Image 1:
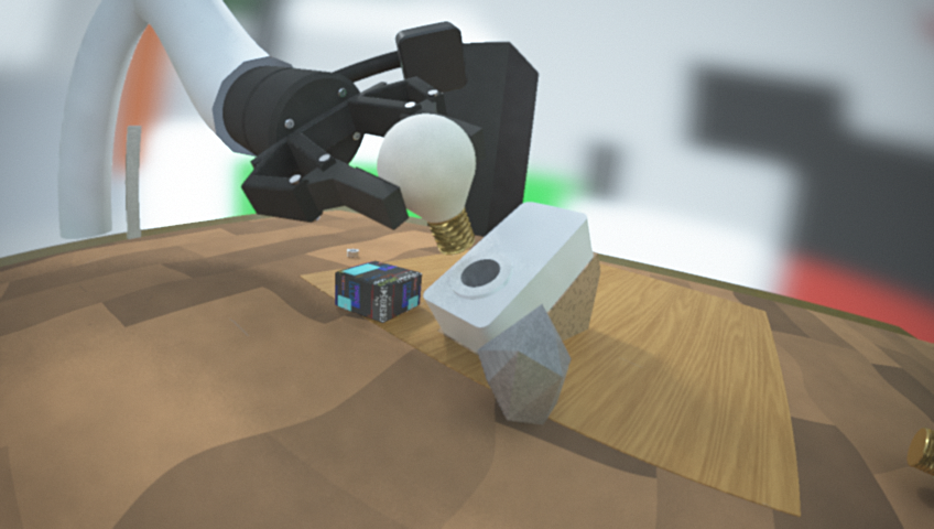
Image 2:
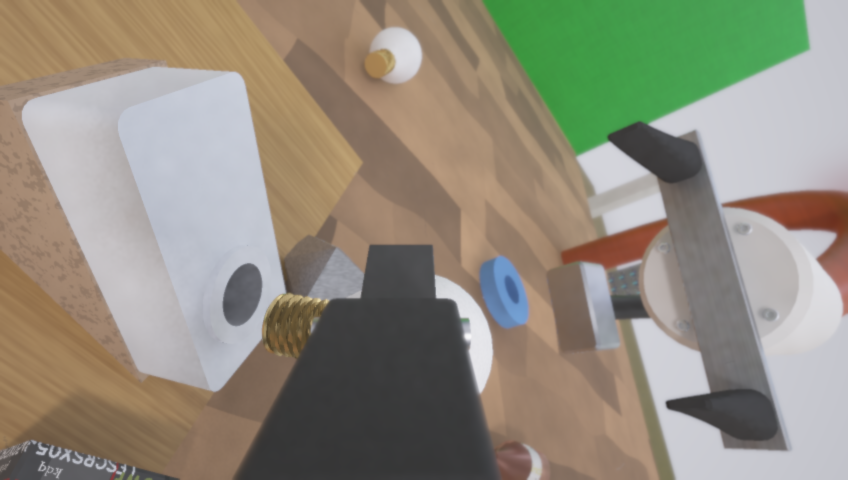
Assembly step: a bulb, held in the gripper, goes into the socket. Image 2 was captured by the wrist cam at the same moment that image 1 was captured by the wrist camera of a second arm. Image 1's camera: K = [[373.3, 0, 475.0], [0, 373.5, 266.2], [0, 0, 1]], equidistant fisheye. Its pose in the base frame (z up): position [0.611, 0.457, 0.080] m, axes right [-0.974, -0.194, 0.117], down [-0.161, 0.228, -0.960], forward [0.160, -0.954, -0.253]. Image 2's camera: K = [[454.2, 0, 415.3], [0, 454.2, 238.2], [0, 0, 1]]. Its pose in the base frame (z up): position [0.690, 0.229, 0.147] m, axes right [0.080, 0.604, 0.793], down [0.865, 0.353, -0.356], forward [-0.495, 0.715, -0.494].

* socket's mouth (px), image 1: [480, 272]
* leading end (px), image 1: [457, 244]
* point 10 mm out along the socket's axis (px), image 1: [473, 255]
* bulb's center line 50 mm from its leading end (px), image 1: [416, 137]
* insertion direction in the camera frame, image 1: [0.30, 0.74, 0.60]
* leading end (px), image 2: [278, 322]
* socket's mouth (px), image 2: [243, 294]
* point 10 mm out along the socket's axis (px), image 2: [274, 300]
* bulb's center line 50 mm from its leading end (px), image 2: [458, 356]
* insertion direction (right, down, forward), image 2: [-0.96, -0.14, 0.24]
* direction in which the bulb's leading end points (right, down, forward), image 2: [-0.96, -0.11, 0.26]
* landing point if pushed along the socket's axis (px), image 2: [230, 312]
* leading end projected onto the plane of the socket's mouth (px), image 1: [468, 270]
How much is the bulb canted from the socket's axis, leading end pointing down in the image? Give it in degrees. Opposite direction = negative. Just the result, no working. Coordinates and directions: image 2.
1
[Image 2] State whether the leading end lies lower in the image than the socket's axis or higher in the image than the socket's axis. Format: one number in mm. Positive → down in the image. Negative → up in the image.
5.7
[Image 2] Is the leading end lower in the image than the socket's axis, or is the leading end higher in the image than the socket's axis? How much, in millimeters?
lower, 5.7 mm
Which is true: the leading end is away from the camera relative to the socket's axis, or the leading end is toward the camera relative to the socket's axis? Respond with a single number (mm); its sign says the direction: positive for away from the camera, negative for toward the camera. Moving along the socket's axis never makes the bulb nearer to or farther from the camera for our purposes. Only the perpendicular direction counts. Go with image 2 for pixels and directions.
-3.9
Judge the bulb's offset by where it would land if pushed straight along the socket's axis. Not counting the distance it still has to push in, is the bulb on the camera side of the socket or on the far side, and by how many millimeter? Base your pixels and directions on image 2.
On the camera side, 3.9 mm.
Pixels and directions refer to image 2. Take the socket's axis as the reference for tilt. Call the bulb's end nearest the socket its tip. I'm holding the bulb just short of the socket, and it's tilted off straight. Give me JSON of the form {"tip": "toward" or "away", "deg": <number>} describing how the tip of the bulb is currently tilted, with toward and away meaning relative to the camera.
{"tip": "away", "deg": 2}
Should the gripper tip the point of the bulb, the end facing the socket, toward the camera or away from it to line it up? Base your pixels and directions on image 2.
Toward the camera
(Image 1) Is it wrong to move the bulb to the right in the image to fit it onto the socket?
No
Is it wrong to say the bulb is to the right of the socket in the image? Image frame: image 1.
Yes
